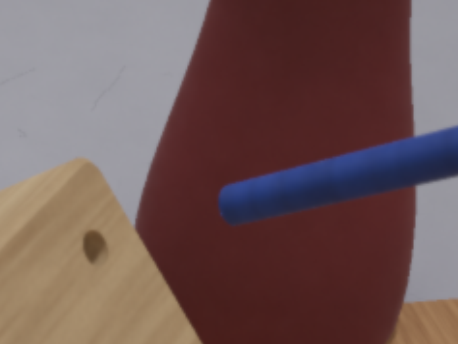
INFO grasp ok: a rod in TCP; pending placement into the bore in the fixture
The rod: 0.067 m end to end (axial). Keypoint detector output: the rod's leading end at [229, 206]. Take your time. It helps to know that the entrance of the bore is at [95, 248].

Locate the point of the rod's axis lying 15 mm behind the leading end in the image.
[356, 175]
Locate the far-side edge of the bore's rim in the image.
[107, 244]
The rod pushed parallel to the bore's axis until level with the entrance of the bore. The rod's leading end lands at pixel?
[69, 258]
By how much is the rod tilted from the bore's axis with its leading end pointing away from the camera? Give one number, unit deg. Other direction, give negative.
4
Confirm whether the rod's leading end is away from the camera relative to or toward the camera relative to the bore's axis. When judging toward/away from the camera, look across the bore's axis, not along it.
toward
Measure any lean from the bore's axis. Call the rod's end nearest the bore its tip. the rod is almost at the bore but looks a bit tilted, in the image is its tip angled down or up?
its tip is angled up.
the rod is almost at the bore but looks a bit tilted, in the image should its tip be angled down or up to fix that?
its tip should be angled down.
